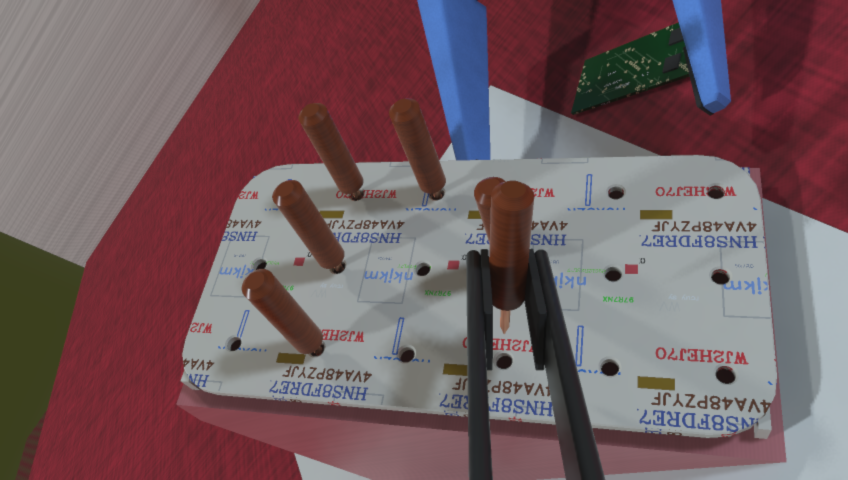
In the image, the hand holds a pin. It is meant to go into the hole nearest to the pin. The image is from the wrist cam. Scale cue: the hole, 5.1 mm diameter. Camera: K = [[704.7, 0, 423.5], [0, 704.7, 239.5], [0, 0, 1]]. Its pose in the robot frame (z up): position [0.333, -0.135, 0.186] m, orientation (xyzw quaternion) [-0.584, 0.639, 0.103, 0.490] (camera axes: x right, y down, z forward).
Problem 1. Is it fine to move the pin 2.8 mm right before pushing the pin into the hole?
Not yet. That move goes the wrong way. Swing the pin's back end 13 deg left and 6 deg to the near side, pivoting on its tip. Move the pin 2.8 mm left. Then guide it straight in.
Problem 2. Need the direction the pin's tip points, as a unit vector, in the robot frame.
[-0.18, 0.69, -0.70]
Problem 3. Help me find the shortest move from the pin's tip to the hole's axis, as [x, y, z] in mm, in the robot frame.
[-1.7, 1.8, 1.3]
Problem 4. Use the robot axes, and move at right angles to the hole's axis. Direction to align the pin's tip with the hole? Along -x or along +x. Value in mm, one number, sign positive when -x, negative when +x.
1.7
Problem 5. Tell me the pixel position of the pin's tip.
[504, 333]
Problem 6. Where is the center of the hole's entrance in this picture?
[503, 360]
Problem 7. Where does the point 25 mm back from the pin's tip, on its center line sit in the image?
[507, 276]
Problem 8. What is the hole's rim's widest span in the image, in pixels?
18
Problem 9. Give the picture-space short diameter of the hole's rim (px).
16
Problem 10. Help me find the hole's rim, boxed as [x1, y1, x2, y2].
[494, 352, 512, 368]
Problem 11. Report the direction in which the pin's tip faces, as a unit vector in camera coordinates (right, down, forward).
[0.05, 0.67, 0.74]
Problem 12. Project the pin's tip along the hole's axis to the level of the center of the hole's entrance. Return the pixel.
[511, 354]
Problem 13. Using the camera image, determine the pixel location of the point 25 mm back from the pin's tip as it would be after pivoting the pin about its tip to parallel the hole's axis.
[488, 290]
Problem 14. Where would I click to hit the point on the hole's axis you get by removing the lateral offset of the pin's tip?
[495, 339]
